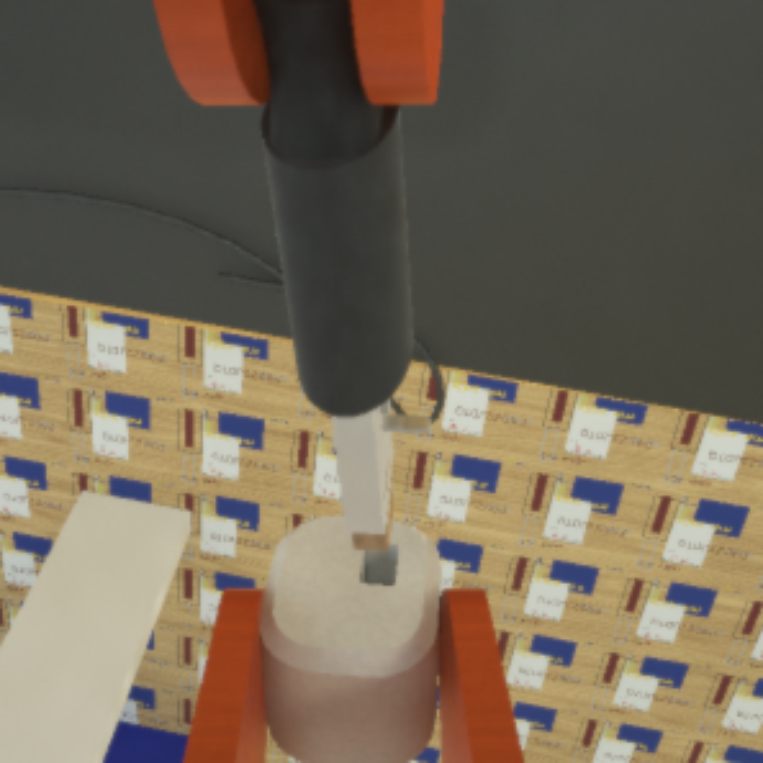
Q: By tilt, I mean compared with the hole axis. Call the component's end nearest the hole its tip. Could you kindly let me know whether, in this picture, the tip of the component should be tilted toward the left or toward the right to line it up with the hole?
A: The tip should be tilted toward the left.
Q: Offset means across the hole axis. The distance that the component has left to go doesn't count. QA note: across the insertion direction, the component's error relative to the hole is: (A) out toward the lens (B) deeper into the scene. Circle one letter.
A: A
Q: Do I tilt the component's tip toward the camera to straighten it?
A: Yes.
